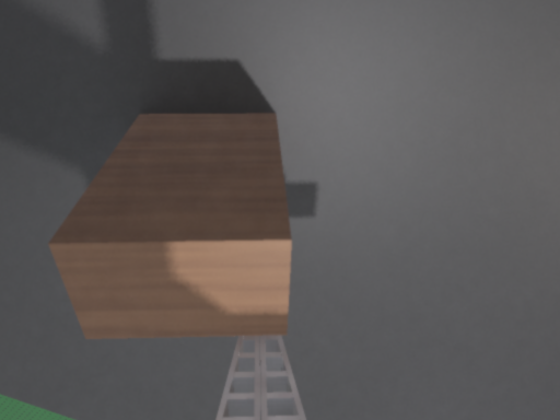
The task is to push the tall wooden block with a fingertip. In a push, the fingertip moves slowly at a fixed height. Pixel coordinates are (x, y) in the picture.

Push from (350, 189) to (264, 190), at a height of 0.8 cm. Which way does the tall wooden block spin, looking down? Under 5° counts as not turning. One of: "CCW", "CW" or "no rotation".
CW

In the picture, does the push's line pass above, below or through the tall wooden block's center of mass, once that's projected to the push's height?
Below it

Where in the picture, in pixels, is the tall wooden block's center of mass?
(199, 204)

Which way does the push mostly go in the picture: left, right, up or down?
left
